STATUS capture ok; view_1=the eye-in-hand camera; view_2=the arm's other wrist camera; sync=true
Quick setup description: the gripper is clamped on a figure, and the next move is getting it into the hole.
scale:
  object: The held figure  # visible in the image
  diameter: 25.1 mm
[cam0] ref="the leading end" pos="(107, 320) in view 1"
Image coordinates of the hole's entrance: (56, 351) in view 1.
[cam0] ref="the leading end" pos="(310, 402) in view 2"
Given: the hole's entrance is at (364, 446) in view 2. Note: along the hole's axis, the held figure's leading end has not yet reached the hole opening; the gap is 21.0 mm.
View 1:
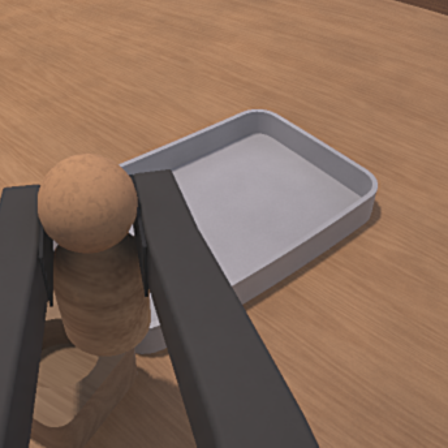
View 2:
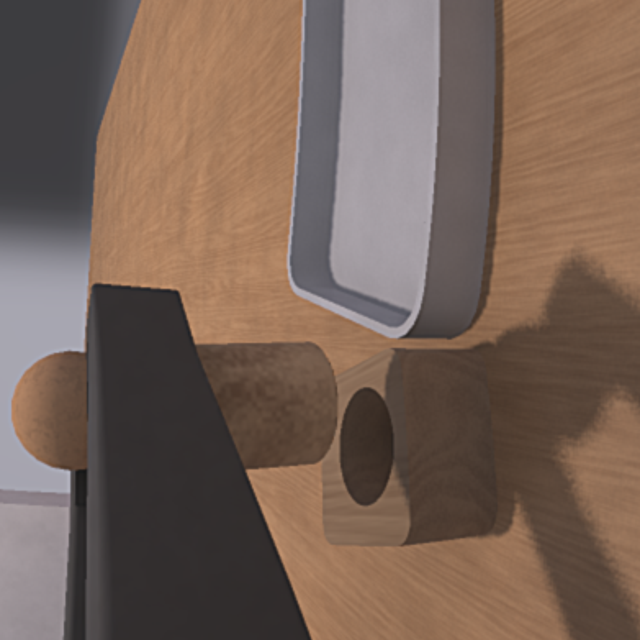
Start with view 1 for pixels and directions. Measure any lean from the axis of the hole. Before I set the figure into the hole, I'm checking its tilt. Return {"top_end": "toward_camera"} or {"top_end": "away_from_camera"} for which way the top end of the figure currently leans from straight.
{"top_end": "toward_camera"}

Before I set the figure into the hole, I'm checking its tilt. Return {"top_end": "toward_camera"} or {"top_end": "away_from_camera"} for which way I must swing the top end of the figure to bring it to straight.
{"top_end": "away_from_camera"}

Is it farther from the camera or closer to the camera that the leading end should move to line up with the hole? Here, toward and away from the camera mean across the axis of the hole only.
farther

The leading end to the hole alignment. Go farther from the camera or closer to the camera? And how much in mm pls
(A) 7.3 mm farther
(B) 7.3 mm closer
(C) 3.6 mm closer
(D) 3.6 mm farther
A
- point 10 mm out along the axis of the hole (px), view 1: (51, 334)
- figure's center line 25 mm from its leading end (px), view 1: (98, 267)
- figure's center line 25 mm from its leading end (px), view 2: (193, 408)
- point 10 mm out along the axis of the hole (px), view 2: (326, 447)
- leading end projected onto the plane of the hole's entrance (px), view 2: (398, 401)
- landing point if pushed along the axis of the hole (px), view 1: (113, 358)

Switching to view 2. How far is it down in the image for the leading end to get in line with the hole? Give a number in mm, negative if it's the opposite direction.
9.8

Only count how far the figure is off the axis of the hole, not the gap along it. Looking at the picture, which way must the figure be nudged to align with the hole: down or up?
Down

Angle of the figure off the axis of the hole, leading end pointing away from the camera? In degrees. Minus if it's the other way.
3

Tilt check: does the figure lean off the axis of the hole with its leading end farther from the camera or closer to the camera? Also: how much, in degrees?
3 degrees farther
